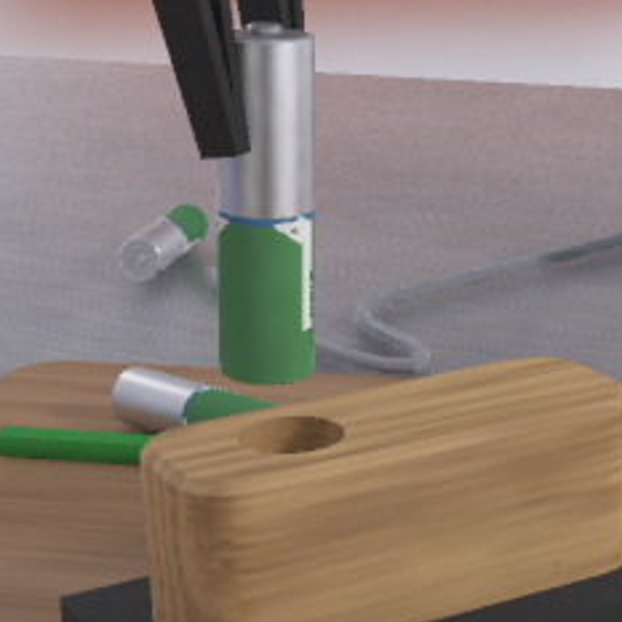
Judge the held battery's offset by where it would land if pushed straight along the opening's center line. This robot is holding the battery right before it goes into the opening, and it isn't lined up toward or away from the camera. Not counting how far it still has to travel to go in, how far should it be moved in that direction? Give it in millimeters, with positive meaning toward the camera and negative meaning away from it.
-3 mm
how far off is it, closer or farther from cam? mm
closer, 3 mm
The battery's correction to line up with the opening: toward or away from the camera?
Away
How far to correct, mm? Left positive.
-3 mm
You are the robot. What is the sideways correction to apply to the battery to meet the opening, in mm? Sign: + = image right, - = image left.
+3 mm
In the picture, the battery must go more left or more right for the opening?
More right
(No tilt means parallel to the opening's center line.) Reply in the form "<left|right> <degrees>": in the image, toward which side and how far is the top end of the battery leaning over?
right 2
